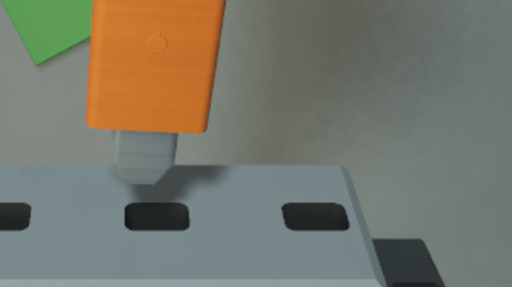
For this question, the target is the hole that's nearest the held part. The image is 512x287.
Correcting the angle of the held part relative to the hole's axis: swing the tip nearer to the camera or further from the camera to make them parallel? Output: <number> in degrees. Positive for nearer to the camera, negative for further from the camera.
-1

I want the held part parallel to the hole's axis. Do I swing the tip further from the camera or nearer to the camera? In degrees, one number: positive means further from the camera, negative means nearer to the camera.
+1

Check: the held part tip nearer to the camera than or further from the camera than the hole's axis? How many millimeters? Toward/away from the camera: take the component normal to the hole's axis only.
Nearer, 4.2 mm

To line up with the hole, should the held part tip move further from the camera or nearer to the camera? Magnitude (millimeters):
Further, 4.2 mm

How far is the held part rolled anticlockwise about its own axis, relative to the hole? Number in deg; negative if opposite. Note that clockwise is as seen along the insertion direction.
+2
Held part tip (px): [139, 177]
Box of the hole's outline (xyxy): [124, 202, 190, 231]
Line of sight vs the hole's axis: 51°
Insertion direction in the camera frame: [-0.01, 0.81, 0.58]
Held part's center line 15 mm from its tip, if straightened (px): [140, 94]
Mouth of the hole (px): [156, 216]
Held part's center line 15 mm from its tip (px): [148, 94]
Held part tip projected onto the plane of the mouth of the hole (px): [138, 232]
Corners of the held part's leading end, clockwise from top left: [122, 169], [155, 171], [157, 184], [122, 183]

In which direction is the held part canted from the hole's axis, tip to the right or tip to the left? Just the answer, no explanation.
Left

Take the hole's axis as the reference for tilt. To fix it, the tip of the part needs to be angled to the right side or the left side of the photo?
It needs to be angled to the right side.
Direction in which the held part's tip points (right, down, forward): [-0.08, 0.82, 0.57]
